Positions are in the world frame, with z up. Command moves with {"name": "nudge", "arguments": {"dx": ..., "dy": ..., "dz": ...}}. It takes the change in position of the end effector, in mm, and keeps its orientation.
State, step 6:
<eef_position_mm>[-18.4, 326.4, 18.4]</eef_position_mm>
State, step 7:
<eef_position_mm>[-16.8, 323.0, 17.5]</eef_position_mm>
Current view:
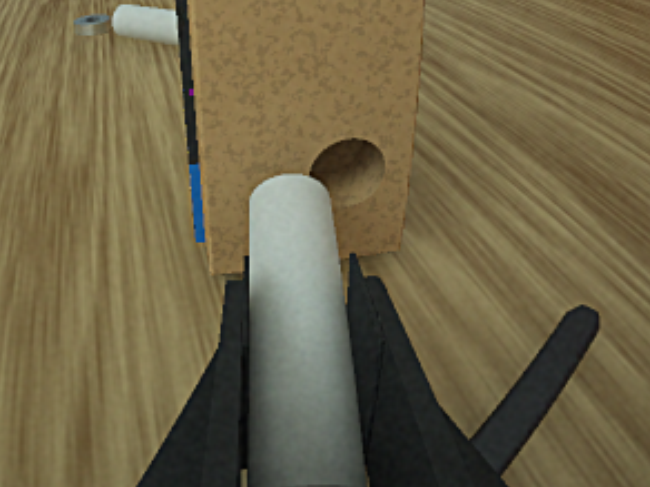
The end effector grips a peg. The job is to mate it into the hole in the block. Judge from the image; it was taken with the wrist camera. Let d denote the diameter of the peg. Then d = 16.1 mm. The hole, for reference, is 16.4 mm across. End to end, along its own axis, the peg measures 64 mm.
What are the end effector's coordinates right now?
[-16.8, 323.0, 17.5]
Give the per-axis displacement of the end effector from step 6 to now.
[1.6, -3.4, -0.9]
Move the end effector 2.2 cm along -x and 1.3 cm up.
{"name": "nudge", "arguments": {"dx": -22.0, "dy": 0.0, "dz": 13.0}}
